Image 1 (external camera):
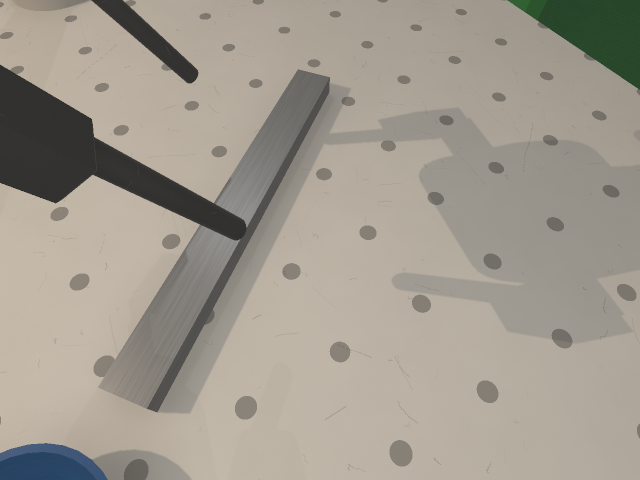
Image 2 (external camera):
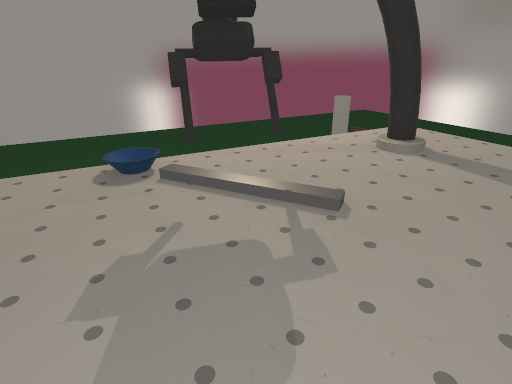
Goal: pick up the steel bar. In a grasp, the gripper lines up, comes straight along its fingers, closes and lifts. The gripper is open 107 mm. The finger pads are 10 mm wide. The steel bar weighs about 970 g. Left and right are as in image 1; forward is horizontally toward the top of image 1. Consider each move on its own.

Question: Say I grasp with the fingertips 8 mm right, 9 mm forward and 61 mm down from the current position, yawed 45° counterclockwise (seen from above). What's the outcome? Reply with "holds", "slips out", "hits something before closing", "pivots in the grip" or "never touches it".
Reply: holds

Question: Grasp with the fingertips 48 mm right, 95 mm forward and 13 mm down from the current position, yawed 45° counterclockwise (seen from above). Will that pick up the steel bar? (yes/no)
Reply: no

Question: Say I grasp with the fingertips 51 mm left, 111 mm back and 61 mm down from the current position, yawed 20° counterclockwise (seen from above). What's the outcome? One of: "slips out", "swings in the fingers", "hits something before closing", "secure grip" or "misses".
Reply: slips out

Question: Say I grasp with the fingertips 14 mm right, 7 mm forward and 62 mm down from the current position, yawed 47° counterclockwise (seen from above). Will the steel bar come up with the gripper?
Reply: Yes

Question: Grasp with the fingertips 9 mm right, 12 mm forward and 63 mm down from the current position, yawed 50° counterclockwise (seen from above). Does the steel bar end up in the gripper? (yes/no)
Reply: yes

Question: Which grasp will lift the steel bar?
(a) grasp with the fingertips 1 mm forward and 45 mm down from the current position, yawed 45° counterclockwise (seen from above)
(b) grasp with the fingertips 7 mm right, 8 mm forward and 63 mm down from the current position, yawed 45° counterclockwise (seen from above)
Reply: (b)

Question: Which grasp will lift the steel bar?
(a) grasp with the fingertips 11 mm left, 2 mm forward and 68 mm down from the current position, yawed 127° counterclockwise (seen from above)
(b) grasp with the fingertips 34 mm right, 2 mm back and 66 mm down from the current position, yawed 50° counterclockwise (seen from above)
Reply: (b)

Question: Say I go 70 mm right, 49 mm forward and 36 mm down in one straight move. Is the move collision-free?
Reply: Yes.

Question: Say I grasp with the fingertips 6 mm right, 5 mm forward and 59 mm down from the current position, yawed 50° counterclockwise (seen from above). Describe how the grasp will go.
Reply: It's held firmly, and lifts cleanly.
